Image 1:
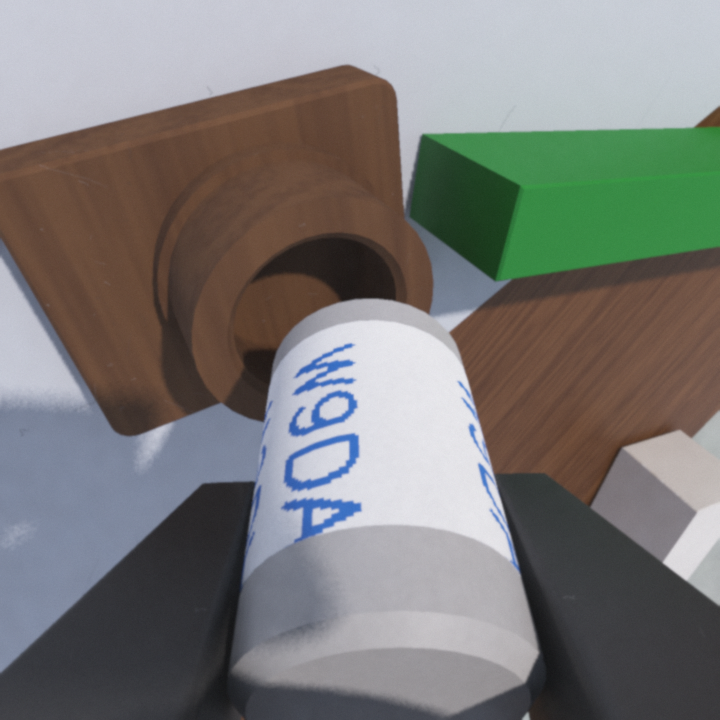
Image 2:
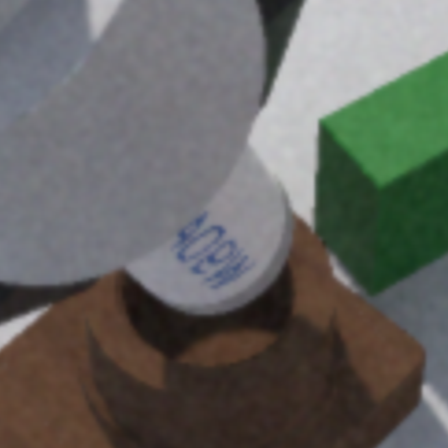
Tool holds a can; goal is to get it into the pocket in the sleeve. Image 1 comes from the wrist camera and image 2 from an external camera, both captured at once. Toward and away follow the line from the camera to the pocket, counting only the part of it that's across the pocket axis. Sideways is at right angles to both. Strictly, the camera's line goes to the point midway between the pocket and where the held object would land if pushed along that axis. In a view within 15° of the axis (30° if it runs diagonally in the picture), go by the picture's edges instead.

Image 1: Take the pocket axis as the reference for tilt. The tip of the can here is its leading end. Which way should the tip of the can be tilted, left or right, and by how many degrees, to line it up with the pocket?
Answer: Left, 21.1 degrees
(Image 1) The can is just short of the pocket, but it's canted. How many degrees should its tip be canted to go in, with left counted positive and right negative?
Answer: +21.1°
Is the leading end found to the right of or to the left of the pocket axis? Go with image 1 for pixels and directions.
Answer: Right
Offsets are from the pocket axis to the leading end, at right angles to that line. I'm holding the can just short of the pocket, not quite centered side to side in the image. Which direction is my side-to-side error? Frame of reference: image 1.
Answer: Rightward.
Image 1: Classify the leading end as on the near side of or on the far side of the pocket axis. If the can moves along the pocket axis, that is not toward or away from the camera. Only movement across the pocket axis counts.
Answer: Far side
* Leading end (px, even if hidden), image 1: (366, 371)
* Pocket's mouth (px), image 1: (322, 323)
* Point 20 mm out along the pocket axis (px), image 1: (370, 386)
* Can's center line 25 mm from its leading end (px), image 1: (374, 490)
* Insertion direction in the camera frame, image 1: [-0.43, -0.55, 0.71]
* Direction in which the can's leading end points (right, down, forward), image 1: [-0.03, -0.62, 0.79]
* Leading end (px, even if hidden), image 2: (215, 235)
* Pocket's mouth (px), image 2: (208, 286)
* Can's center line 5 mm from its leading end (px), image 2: (207, 226)
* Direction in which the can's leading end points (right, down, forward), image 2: [0.34, 0.45, 0.83]
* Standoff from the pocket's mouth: 16 mm
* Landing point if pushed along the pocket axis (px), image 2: (216, 283)
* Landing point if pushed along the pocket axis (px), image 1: (329, 323)
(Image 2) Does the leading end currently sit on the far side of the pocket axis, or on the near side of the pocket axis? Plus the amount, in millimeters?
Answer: 1 mm to the far side
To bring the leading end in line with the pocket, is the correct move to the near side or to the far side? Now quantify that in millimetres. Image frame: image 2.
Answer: 1 mm to the near side
